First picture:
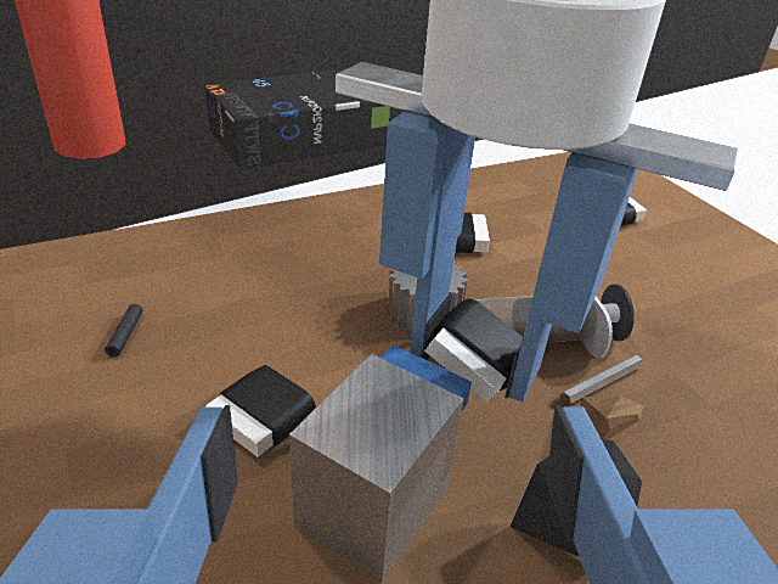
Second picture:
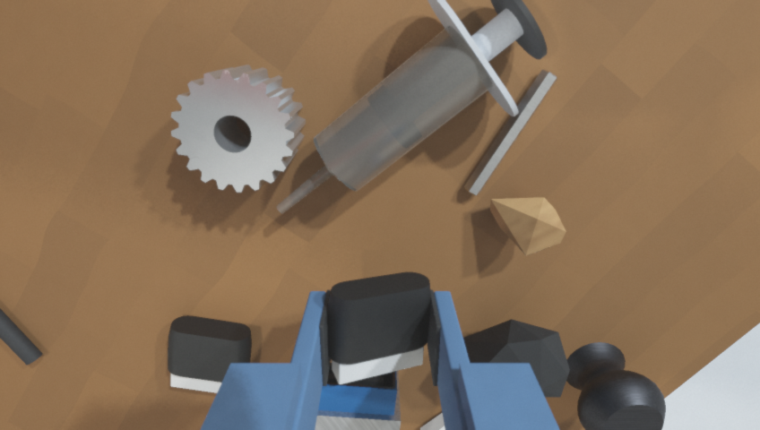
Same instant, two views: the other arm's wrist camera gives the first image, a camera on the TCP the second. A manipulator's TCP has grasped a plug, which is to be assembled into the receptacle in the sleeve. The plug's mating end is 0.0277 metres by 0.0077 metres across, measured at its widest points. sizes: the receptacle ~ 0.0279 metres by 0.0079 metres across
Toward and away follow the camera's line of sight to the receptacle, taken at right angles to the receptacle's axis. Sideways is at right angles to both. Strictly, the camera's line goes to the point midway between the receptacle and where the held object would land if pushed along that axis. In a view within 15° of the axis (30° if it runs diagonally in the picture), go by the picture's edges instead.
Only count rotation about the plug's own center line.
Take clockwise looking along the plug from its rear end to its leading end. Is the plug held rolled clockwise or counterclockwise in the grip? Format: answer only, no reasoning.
Counterclockwise
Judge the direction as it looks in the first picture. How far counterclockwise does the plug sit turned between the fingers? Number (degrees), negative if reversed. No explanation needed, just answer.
-22
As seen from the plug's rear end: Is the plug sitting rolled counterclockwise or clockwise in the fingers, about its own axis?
Counterclockwise
